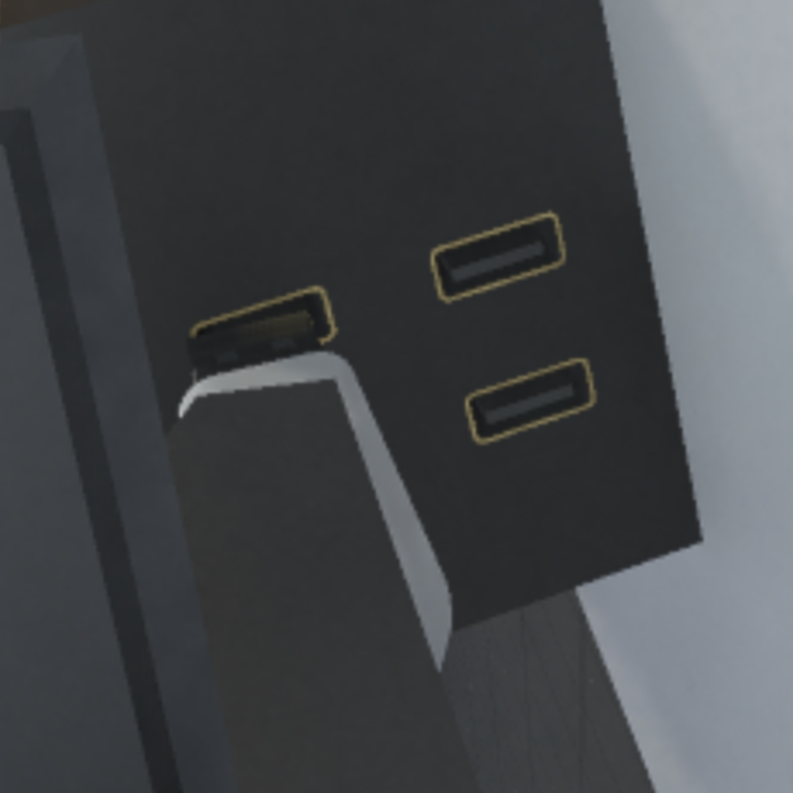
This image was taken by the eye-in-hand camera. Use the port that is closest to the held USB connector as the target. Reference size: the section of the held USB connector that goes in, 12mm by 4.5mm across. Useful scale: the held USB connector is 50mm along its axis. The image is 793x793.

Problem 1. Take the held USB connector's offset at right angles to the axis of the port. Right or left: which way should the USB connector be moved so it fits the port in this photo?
right
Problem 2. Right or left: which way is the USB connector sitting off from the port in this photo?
left
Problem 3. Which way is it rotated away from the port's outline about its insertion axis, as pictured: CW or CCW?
CW
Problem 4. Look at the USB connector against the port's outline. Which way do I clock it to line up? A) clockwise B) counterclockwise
B
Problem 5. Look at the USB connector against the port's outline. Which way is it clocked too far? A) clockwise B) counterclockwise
A
